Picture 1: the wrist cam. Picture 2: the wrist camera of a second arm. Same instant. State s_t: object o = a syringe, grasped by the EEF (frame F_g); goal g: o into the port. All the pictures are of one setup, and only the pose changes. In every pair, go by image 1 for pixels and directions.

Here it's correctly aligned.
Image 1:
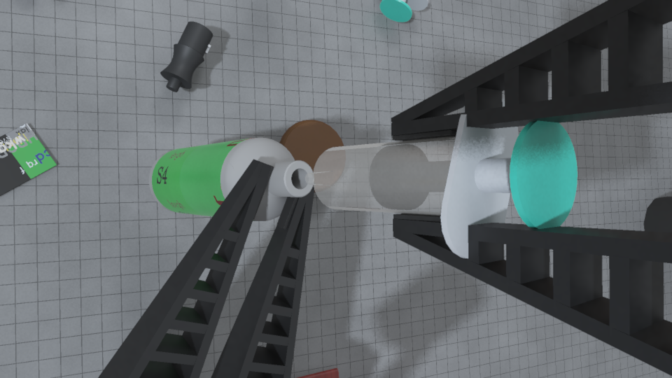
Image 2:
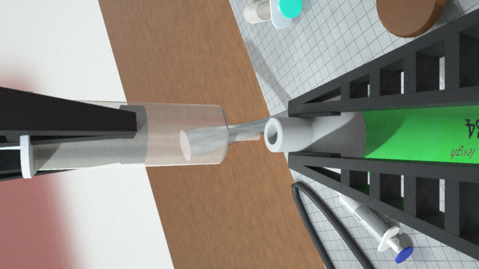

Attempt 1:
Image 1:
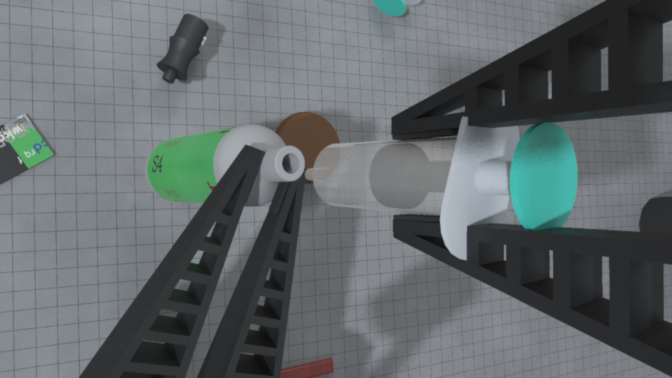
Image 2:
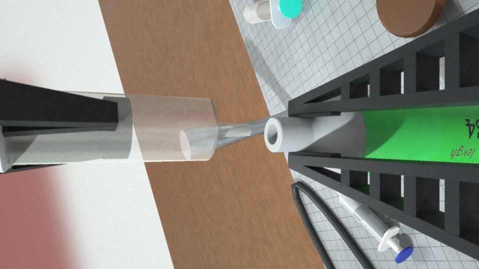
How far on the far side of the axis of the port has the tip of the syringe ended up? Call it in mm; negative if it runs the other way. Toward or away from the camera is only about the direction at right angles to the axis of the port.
0.0
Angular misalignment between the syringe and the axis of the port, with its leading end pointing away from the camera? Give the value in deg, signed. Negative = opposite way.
0
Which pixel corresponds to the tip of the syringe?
[309, 174]
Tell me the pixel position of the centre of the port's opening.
[290, 163]
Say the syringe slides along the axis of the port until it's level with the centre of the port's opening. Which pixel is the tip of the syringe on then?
[291, 174]
